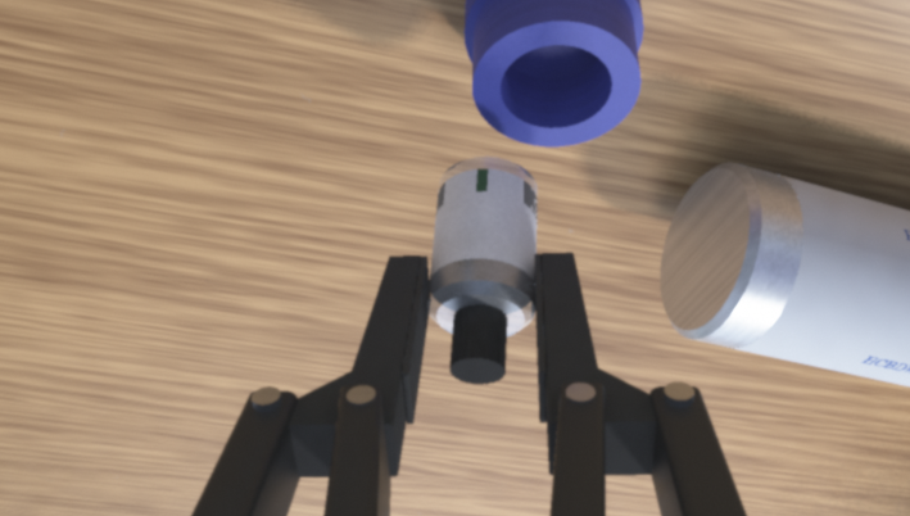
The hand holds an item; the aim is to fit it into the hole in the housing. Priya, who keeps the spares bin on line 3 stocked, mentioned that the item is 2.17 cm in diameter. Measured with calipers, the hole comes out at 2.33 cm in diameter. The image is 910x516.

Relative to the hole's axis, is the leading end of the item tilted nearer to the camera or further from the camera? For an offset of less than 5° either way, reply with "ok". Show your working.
Leading end at (488,182)
30 mm back along its center line: (481,296)
If it were straight, that would be at (487,294)
The difference has a component of 2.4 px further from the camera
At about 2.79 px/mm, that's 2.4 / 2.79 = 0.9 mm
Its back end leans asin(0.9 / 30) = 2° that way, so its leading end points nearer to the camera
Answer: ok
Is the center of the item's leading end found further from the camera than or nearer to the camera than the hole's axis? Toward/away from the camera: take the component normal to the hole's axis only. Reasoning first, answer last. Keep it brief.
Leading end at (488,182), hole at (556,88)
Gap along the axis ≈ 8.4 mm
Pushed straight in, it lands at (488,154)
Its miss has a component of 64.4 px further from the camera
Scale that way ≈ 3.28 px/mm
Offset = 64.4 / 3.28 = 19.6 mm
Answer: Further
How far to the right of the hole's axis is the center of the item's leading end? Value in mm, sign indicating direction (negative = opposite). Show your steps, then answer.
Leading end at (488,182), hole at (556,88)
Gap along the axis ≈ 8.4 mm
Pushed straight in, it lands at (488,154)
Its miss has a component of 68.4 px to the left
Scale that way ≈ 4.59 px/mm
Offset = 68.4 / 4.59 = 14.9 mm
Answer: -14.9
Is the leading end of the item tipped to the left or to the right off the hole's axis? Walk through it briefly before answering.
Leading end at (488,182)
30 mm back along its center line: (481,296)
If it were straight, that would be at (487,294)
The difference has a component of 5.6 px to the left
At about 4.92 px/mm, that's 5.6 / 4.92 = 1.1 mm
Its back end leans asin(1.1 / 30) = 2° that way, so its leading end points to the right
Answer: Right
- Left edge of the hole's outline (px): (500,90)
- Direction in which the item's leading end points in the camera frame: [0.05, -0.82, 0.56]
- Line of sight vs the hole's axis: 43°
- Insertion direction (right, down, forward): [0.02, -0.81, 0.59]
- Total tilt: 3°
